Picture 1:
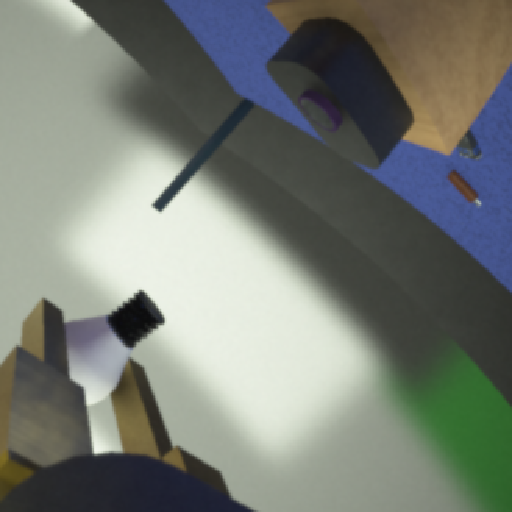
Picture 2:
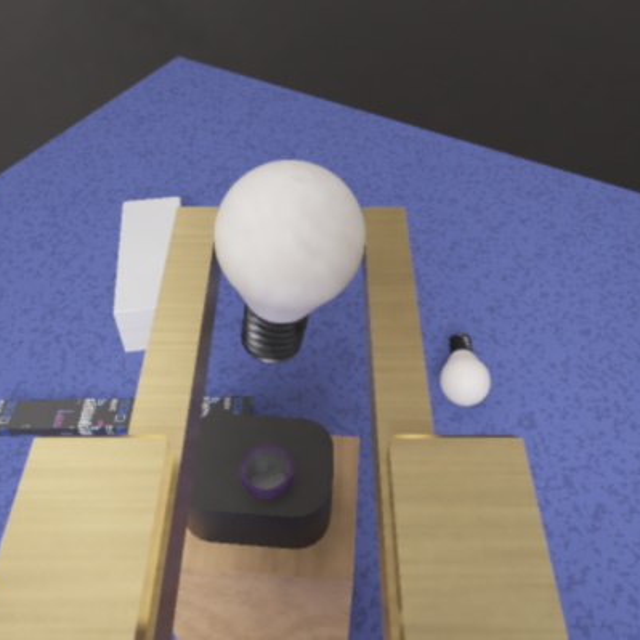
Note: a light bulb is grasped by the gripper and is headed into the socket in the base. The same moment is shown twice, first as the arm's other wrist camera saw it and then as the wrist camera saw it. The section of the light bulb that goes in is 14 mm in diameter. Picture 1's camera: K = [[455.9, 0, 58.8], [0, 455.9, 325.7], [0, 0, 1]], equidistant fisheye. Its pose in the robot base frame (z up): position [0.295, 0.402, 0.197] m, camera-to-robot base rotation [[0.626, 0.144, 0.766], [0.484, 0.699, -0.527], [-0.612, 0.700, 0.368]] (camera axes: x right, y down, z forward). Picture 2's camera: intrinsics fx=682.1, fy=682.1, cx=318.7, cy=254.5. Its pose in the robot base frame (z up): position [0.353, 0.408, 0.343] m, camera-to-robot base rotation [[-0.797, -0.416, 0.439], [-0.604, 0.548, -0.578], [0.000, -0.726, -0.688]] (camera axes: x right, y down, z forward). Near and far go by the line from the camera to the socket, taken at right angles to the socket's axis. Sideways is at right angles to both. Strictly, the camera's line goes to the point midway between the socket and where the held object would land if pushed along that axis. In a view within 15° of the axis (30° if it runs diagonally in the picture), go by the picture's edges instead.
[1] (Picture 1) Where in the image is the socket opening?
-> (317, 114)
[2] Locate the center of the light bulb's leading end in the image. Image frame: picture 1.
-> (153, 305)
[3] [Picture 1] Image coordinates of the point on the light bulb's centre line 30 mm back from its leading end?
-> (82, 360)
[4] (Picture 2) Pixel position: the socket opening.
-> (266, 468)
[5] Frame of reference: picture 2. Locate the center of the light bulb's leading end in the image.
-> (271, 340)
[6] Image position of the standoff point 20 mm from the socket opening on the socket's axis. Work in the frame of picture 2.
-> (263, 435)
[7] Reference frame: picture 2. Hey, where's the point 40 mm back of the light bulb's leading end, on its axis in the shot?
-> (296, 199)
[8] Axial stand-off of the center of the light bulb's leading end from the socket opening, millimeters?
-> 86.8 mm
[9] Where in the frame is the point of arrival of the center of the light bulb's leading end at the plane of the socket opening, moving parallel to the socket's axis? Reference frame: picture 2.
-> (284, 519)
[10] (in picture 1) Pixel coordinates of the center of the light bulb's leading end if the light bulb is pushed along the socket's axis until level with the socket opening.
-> (333, 103)
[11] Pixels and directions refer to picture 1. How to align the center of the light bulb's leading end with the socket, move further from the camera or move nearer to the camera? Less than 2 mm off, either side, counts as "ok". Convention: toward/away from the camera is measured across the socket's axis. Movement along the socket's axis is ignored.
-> Further
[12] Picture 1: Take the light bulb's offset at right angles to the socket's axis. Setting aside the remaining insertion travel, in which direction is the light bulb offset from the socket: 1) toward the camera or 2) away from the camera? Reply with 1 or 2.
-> 1
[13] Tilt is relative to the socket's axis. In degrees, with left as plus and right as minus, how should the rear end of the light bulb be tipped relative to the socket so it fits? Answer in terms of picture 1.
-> -8.6°
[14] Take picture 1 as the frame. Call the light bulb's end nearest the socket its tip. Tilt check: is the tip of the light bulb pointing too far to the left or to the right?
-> right
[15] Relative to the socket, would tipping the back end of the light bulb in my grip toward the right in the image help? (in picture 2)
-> No
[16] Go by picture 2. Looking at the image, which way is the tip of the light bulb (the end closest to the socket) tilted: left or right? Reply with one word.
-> left
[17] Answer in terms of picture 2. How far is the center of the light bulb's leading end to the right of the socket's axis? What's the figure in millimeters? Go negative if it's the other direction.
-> 4.3
